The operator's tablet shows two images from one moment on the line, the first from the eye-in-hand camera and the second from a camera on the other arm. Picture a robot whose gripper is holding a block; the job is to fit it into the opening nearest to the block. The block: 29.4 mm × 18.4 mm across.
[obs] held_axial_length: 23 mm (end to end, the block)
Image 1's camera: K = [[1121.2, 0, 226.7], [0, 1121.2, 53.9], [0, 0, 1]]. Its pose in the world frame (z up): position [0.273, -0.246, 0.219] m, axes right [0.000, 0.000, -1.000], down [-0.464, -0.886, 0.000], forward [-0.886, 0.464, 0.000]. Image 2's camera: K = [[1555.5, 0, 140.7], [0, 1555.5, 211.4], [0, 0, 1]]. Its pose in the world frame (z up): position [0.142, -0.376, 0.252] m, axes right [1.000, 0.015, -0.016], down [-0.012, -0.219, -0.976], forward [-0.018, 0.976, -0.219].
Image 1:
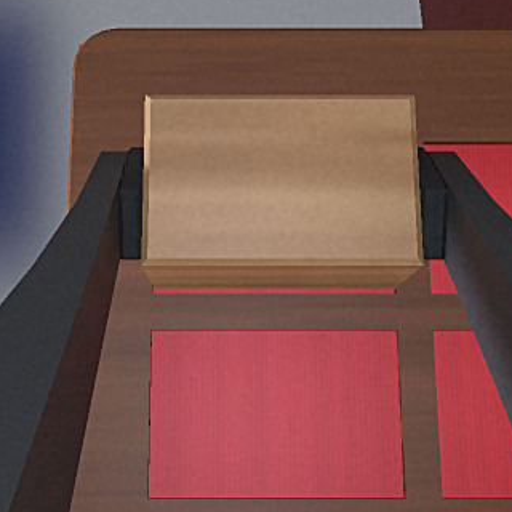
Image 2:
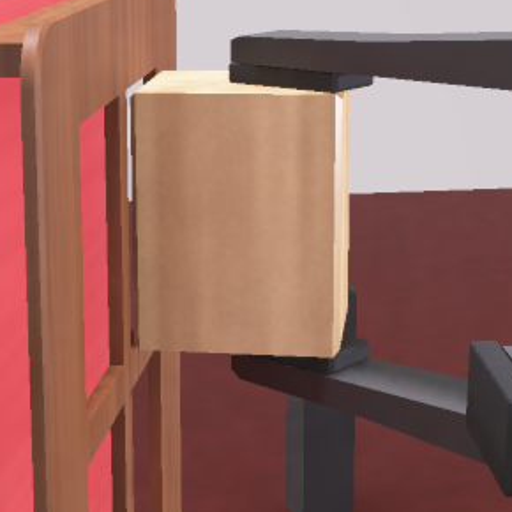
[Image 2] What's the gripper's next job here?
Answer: It's lined up and straight, so guide it straight in.
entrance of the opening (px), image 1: [273, 216]
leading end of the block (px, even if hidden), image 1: [273, 214]
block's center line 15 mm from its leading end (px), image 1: [278, 191]
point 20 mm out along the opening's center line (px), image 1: [280, 184]
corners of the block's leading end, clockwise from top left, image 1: [162, 148], [381, 148], [387, 284], [160, 284]
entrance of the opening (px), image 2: [144, 205]
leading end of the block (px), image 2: [145, 205]
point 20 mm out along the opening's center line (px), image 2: [315, 210]
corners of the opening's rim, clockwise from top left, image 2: [126, 89], [156, 67], [159, 307], [131, 354]
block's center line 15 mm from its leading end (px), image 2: [273, 208]
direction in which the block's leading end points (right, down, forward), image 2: [-0.98, -0.02, 0.18]
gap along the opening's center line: 0.2 mm
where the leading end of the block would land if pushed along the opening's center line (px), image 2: [144, 205]
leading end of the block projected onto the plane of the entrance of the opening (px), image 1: [273, 215]

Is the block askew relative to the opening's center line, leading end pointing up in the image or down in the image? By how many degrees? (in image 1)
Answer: 0 degrees
